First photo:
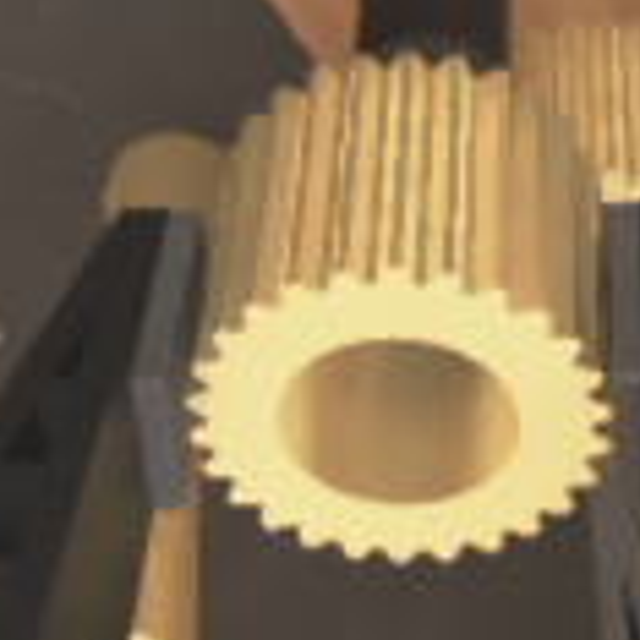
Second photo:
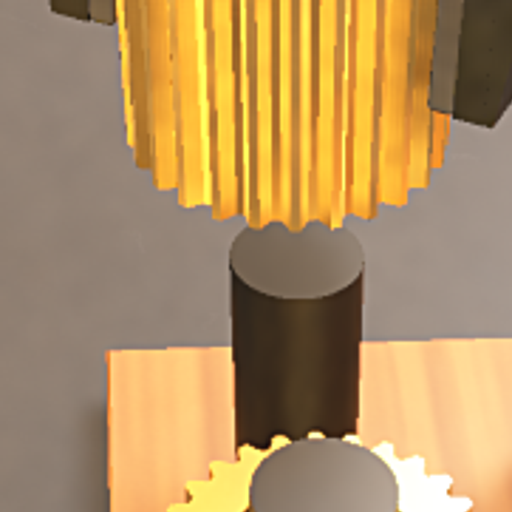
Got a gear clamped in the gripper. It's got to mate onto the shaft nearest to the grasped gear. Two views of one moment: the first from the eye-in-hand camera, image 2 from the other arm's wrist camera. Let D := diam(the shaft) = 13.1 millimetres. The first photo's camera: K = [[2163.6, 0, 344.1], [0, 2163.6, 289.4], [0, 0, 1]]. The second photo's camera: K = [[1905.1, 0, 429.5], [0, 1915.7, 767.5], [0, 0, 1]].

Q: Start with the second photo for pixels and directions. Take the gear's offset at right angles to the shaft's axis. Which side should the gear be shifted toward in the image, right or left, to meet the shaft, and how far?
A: Right, 0.8 mm

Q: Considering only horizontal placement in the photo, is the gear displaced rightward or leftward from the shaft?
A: It's displaced leftward.

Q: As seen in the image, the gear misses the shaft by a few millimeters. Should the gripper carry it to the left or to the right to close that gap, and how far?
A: To the right, 0.8 mm

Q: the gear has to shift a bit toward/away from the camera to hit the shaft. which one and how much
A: toward, 0.7 mm

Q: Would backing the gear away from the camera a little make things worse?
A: Yes
